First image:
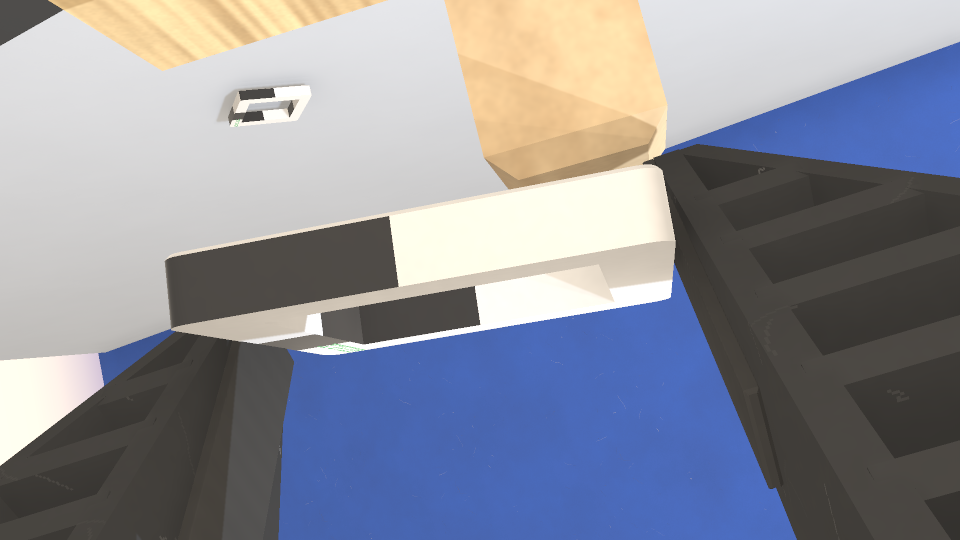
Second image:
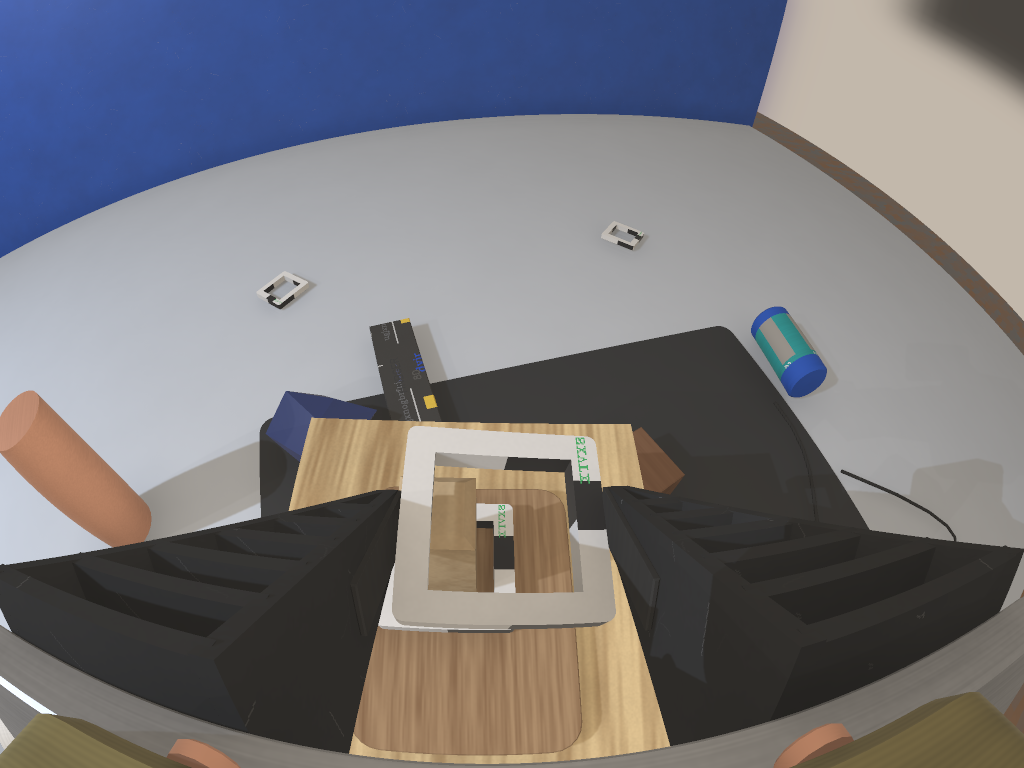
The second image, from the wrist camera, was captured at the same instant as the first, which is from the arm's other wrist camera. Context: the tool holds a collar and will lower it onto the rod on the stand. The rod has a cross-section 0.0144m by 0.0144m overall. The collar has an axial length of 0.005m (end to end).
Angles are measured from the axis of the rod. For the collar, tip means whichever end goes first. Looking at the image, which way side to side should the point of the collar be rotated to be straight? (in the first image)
Left
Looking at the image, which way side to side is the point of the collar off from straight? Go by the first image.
Right
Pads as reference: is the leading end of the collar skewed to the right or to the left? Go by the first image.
Right
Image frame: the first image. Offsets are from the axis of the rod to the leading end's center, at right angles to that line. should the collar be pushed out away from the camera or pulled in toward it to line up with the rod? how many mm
pushed out away from the camera, 5.0 mm
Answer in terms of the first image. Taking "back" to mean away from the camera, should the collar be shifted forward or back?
back
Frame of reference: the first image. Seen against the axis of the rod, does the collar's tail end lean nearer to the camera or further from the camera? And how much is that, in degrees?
Nearer, 2°
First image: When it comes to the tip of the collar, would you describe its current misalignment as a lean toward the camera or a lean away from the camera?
Away
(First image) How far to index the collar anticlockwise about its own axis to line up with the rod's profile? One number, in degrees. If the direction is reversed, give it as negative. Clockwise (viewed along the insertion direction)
0
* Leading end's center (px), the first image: (452, 251)
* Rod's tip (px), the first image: (587, 175)
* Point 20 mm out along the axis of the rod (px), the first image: (650, 411)
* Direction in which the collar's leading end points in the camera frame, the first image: [-0.15, -0.98, 0.17]
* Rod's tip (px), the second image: (434, 507)
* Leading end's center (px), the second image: (501, 531)
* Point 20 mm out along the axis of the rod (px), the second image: (423, 448)
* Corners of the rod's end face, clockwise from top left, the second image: (408, 480), (464, 482), (463, 535), (403, 533)
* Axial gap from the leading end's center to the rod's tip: 4.2 mm
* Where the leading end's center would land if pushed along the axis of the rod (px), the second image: (500, 540)
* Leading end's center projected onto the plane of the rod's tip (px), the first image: (439, 199)
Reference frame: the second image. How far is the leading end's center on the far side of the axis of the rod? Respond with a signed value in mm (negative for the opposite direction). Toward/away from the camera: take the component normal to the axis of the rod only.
-6.8
